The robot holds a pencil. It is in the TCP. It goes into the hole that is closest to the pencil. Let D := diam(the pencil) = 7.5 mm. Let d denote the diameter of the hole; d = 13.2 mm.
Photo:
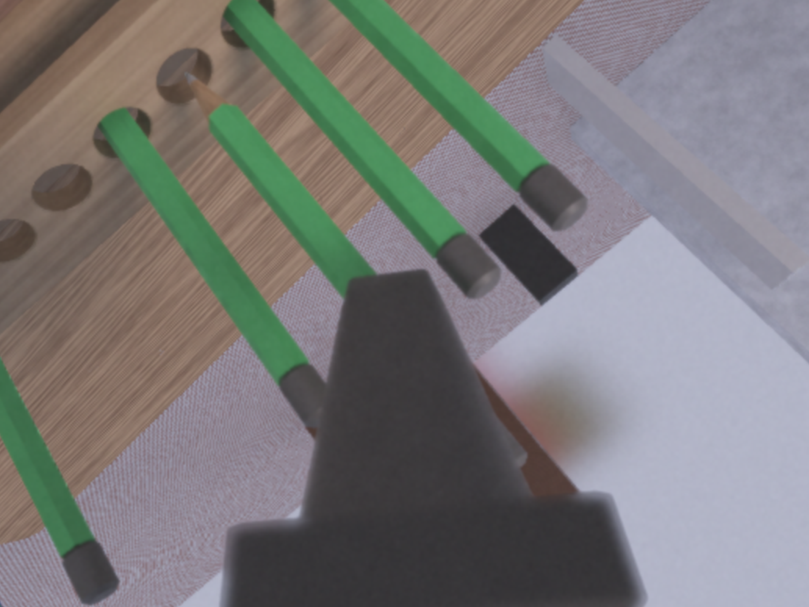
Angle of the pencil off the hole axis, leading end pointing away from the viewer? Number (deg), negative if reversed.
0
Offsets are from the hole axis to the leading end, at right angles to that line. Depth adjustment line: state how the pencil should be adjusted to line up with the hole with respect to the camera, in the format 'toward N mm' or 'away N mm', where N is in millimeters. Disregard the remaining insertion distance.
away 2.3 mm
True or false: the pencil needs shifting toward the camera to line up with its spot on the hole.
False
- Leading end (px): (186, 73)
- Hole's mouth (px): (185, 78)
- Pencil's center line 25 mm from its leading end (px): (249, 150)
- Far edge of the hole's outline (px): (200, 96)
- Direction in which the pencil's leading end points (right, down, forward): [-0.57, -0.75, 0.32]
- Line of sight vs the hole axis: 45°
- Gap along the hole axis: 1.4 mm
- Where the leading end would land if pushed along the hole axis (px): (182, 69)
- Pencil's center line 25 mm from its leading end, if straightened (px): (248, 151)
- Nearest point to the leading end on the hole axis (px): (188, 82)
